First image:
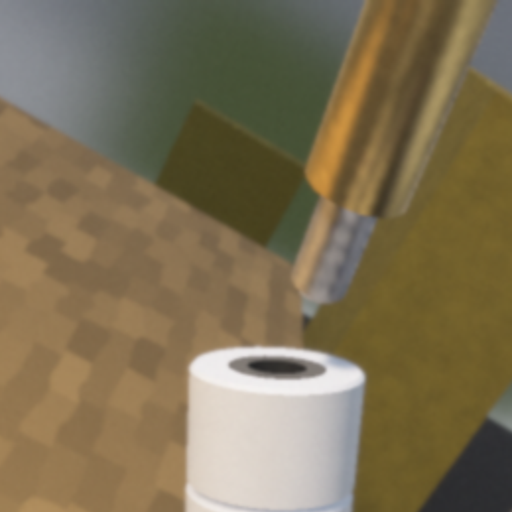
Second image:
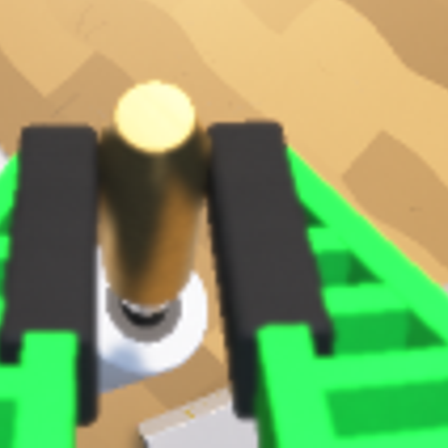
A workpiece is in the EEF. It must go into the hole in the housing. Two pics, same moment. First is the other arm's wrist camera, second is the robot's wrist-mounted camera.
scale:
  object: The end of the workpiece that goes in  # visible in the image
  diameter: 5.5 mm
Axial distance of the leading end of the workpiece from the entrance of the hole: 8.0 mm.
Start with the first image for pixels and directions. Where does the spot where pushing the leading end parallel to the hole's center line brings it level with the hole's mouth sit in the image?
(309, 373)

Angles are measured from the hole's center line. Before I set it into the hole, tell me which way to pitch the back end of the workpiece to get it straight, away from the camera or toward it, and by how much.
Away from the camera by 21°

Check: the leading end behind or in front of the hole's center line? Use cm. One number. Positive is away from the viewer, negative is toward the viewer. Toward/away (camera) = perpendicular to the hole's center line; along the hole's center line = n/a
-0.20

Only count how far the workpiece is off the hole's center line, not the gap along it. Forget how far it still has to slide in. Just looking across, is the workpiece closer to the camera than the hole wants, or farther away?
closer

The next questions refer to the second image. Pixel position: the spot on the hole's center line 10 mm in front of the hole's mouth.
(183, 285)

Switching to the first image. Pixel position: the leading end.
(315, 291)

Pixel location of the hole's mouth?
(277, 367)

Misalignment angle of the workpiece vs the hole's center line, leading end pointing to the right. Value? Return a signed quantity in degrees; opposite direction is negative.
-15

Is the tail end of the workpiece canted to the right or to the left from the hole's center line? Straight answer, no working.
right

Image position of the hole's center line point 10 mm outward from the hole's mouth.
(283, 265)

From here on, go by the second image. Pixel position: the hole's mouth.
(143, 304)

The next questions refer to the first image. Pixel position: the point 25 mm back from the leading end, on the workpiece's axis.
(420, 26)

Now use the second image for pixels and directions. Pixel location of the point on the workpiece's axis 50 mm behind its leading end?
(155, 119)

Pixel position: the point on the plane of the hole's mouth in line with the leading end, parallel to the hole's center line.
(115, 308)

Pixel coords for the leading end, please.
(146, 294)
